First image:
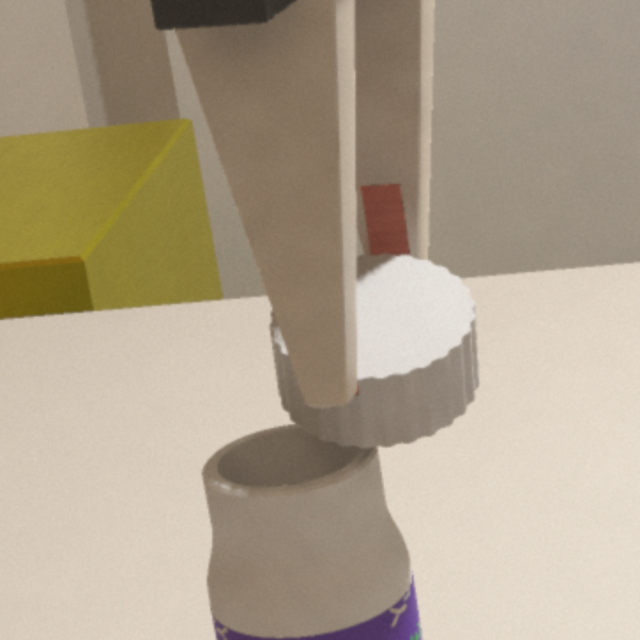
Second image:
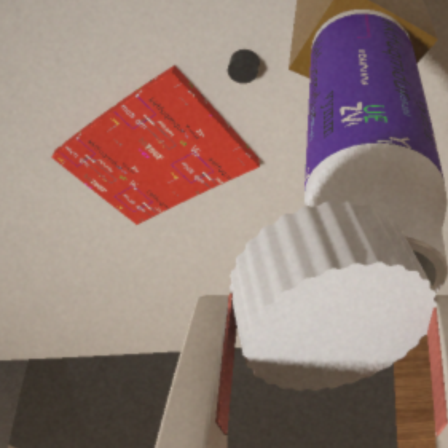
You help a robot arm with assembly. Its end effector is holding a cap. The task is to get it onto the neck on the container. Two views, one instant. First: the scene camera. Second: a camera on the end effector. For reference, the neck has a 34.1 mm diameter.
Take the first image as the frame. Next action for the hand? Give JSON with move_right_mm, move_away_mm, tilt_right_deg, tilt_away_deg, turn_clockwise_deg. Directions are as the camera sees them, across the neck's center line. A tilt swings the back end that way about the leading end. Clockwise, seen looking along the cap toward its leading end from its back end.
{"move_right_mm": -19.4, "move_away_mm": -8.3, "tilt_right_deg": -2, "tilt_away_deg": 18, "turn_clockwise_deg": 0}
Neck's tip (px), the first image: [289, 456]
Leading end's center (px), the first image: [379, 382]
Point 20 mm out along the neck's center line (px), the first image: [272, 359]
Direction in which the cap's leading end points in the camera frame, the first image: [0.05, 0.78, 0.63]
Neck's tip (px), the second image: [381, 279]
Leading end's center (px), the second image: [320, 274]
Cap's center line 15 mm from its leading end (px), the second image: [340, 328]
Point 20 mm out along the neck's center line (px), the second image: [385, 351]
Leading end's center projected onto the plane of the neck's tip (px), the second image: [321, 241]
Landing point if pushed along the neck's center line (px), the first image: [385, 424]

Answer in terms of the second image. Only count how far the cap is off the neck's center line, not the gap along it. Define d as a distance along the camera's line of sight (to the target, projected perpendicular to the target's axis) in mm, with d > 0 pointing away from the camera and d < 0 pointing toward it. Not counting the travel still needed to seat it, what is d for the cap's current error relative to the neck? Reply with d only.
-16

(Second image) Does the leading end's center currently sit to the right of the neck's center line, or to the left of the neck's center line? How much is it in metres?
Left, 0.014 m

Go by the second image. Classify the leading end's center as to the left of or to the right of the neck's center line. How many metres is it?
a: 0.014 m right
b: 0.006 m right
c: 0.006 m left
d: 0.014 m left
d
